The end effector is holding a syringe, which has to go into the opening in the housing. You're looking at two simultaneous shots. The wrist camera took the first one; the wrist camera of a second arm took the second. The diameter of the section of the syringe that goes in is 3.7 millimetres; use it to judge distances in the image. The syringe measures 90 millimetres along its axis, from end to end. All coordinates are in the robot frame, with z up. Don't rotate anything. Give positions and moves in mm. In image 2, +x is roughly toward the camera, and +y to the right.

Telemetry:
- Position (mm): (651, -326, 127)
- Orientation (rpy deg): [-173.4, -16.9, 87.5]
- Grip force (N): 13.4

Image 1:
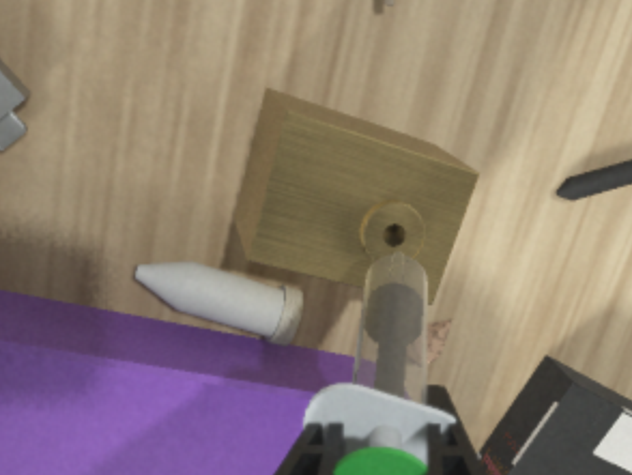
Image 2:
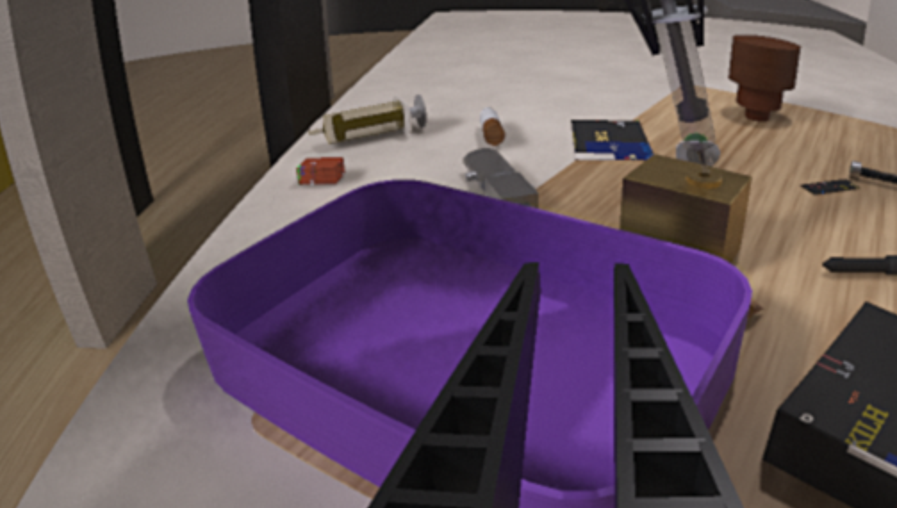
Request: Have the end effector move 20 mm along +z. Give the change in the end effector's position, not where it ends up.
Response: (0, 0, 20)
